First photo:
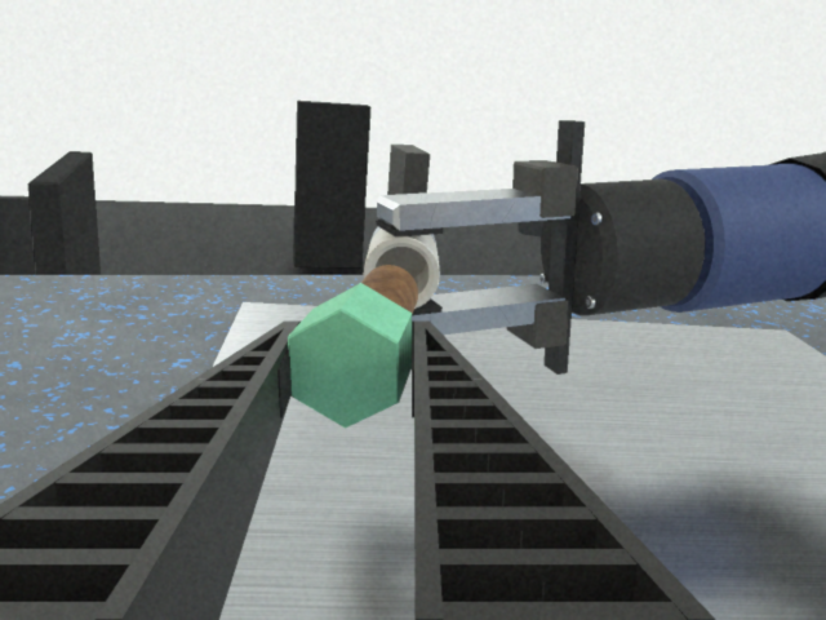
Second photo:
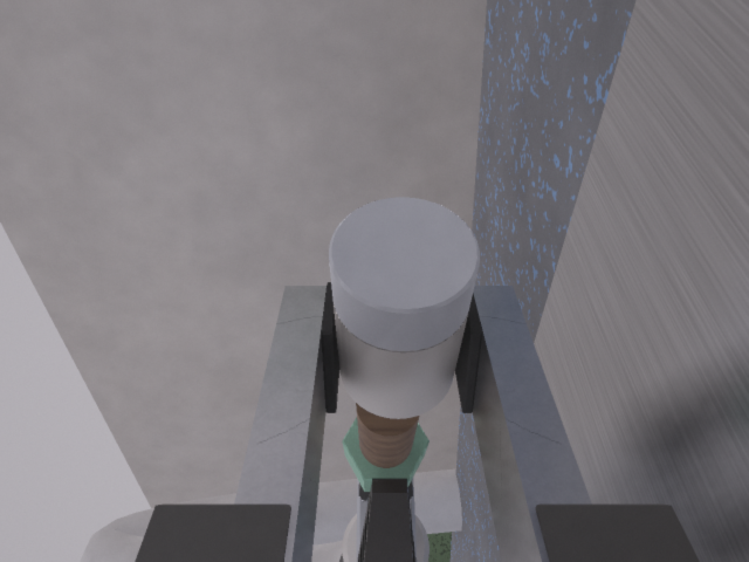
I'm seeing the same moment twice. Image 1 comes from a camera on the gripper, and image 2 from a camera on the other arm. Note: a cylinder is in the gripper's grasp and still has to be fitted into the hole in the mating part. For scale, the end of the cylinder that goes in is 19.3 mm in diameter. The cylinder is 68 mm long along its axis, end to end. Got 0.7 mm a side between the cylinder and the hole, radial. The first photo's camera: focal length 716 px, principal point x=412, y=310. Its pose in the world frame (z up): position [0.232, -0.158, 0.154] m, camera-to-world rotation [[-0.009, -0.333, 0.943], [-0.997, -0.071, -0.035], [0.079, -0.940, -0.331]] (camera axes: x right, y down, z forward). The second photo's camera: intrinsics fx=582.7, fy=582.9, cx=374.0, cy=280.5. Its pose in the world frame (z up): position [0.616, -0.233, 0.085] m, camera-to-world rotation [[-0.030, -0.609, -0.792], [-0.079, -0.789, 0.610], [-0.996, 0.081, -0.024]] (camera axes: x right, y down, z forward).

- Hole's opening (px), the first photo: x=401, y=274
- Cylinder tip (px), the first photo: x=389, y=293
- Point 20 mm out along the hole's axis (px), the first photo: x=400, y=289
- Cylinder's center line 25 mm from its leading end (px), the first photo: x=375, y=316
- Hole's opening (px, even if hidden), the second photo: x=396, y=365
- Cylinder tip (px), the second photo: x=388, y=403
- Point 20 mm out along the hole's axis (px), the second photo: x=394, y=401
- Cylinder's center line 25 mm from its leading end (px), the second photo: x=387, y=426
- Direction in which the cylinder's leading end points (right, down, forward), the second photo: [0.00, -0.49, -0.87]
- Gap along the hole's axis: 29.1 mm
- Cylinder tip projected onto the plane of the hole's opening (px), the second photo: x=390, y=353
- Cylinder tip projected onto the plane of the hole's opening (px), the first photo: x=392, y=271
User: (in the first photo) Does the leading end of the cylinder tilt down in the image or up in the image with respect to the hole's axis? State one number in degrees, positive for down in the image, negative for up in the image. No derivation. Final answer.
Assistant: 0.1
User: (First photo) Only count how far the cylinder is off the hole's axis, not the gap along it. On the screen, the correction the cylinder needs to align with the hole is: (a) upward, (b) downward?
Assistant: (b) downward
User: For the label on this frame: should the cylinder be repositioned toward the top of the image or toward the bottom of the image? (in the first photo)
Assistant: Bottom
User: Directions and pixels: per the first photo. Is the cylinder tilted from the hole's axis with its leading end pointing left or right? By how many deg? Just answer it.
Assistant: 7.8° right
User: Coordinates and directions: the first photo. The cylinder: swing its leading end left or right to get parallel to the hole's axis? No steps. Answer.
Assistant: Left
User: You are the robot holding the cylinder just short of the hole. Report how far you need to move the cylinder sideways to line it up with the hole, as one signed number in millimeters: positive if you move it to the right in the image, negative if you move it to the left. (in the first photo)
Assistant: +3.6 mm
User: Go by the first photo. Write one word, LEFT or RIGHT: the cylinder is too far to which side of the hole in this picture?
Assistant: LEFT
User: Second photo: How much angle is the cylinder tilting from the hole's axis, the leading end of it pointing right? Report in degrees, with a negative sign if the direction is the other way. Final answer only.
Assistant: 0.6
